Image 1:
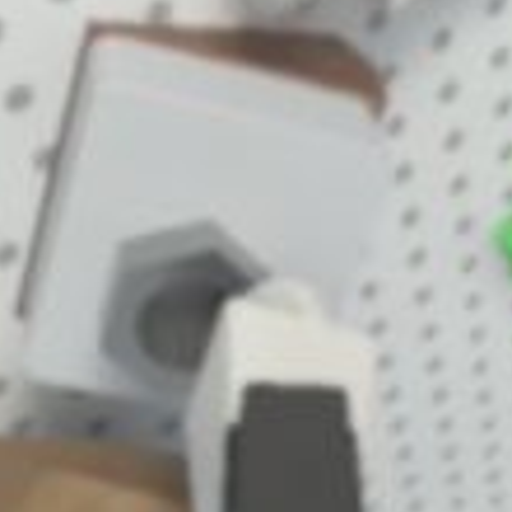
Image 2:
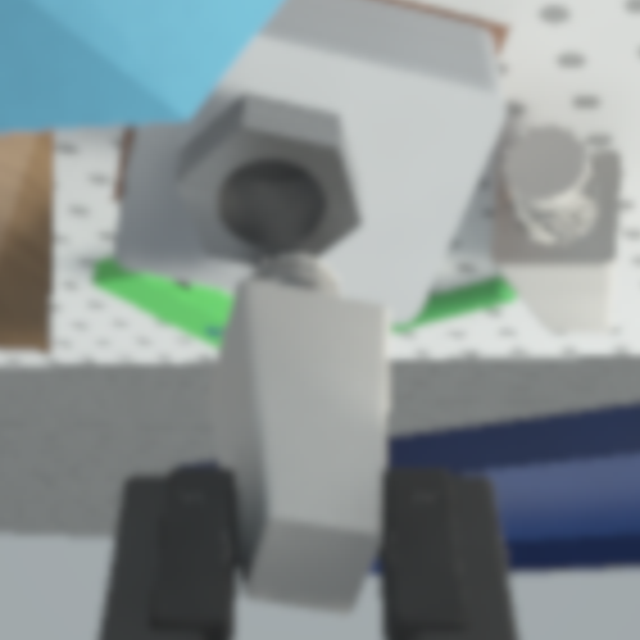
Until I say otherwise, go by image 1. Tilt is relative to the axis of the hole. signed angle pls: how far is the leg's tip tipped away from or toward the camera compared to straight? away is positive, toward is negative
+4°
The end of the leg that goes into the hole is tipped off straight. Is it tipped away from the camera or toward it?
away
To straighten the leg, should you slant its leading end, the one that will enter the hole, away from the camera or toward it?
toward
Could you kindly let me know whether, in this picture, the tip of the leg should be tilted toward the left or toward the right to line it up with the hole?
The tip should be tilted toward the left.
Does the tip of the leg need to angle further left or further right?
Further left
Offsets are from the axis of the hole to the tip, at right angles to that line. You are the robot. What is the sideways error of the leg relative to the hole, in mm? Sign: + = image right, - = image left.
+14.6 mm
